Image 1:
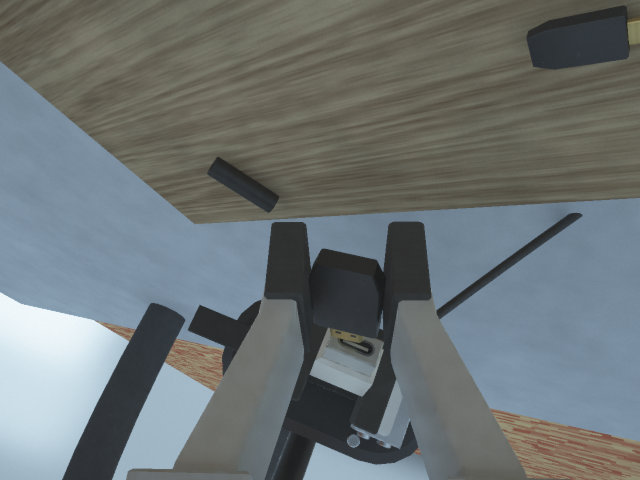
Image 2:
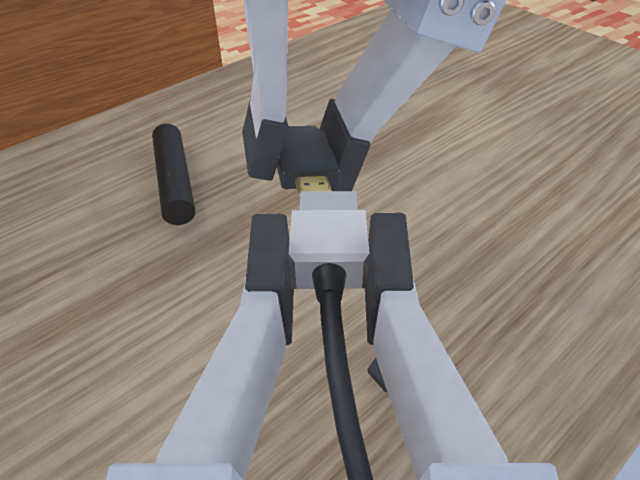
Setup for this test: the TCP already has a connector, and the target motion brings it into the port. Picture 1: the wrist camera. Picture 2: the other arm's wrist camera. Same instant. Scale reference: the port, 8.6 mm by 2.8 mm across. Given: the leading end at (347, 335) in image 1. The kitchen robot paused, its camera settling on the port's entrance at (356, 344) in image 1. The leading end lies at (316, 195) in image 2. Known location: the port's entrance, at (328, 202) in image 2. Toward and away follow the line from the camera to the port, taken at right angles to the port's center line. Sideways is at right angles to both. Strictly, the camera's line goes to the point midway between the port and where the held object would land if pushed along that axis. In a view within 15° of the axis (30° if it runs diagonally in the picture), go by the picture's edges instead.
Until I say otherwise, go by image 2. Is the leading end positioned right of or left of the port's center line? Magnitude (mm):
3.0 mm left

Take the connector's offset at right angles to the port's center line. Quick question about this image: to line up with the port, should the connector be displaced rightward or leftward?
It should be displaced rightward.

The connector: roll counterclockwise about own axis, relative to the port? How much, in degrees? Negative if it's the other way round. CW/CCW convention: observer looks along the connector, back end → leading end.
5

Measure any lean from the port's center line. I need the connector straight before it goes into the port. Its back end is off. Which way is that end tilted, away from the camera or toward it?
Away from the camera.

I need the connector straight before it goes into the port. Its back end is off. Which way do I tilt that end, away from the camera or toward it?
Toward the camera.

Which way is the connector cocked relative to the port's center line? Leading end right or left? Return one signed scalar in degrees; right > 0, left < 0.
11

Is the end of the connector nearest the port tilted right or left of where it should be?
right

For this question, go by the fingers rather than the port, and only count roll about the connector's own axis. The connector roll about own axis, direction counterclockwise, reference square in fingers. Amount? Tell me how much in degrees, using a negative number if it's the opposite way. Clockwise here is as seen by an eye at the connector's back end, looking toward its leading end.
-14
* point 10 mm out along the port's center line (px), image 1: (363, 330)
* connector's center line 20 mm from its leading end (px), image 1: (347, 295)
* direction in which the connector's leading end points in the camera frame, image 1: [0.04, 0.58, 0.82]
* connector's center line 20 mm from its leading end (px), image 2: (303, 154)
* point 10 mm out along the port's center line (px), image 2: (328, 178)
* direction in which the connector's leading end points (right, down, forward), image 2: [0.18, 0.62, -0.76]
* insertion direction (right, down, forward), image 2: [-0.01, 0.67, -0.75]
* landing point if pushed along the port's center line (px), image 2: (316, 202)
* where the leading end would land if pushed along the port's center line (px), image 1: (345, 339)

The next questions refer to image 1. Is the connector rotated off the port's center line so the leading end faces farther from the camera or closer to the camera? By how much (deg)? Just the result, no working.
1° closer
